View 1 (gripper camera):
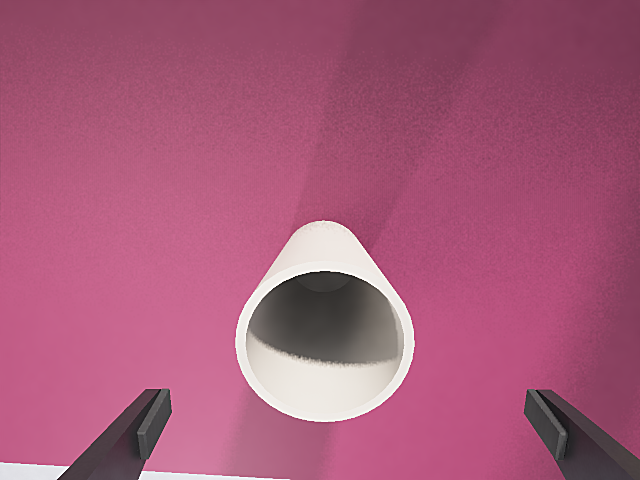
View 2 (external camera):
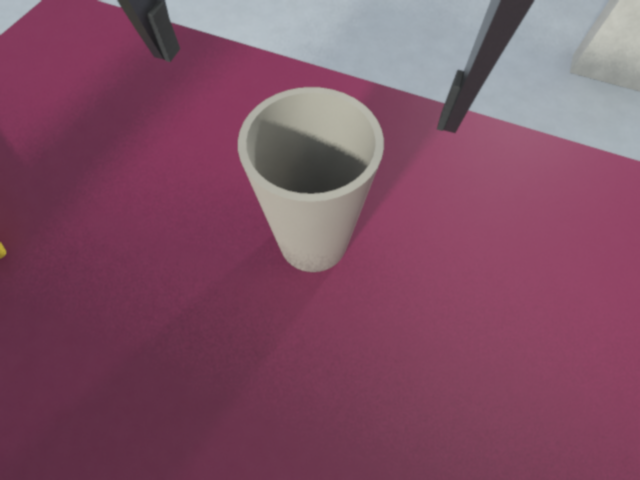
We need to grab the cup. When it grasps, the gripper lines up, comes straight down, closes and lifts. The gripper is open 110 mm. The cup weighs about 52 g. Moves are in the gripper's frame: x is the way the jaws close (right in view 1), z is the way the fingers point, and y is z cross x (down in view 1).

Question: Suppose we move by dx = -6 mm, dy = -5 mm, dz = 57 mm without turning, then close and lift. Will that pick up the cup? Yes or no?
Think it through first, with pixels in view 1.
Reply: Open fingertips: (198, 308) and (454, 308)
Their height above the table: 58 mm
Way in: clear.
The fingers overlap it by 39 mm from their tips.
Width at the pads: 56 mm
Once gripped, the pads press on it about 5° from head-on.
Weight: about 52 g
Center of mass: (323, 291), 4 mm horizontally from the middle of where it's gripped
The pads can hold that.
Answer: Yes

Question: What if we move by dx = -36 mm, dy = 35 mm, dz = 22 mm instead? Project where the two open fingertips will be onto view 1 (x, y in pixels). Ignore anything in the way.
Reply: (103, 443) and (393, 443)

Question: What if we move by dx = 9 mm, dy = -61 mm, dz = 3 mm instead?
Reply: (186, 207) and (576, 207)
